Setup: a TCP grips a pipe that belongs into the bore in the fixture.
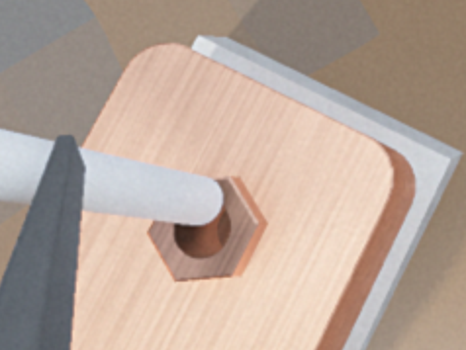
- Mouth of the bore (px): [202, 228]
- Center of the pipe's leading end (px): [199, 200]
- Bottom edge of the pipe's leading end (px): [196, 225]
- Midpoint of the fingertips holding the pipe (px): [30, 147]
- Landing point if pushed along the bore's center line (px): [205, 201]
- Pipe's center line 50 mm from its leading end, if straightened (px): [86, 191]
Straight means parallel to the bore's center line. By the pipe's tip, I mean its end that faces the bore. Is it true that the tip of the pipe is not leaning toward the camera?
No
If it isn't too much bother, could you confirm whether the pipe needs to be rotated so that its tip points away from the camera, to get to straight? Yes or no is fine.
Yes
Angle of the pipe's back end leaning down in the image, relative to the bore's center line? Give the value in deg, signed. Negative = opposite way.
-2
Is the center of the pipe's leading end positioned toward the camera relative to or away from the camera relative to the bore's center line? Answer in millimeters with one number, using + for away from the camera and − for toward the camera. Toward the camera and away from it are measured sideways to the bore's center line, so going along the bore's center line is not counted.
-0.1
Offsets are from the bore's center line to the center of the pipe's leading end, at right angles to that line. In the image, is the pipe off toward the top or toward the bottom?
Top
